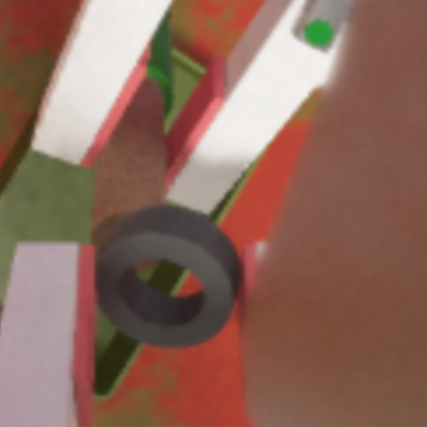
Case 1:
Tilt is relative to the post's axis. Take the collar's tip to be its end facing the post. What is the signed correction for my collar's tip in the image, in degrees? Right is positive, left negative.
-13°
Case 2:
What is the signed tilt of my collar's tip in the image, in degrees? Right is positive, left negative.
13°
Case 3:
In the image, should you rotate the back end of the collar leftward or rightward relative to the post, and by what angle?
Rightward, 13°
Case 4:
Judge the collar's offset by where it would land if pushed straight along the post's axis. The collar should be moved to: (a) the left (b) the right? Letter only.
a
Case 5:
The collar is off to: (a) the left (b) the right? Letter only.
b
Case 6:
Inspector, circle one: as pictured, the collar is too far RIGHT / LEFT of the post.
Right
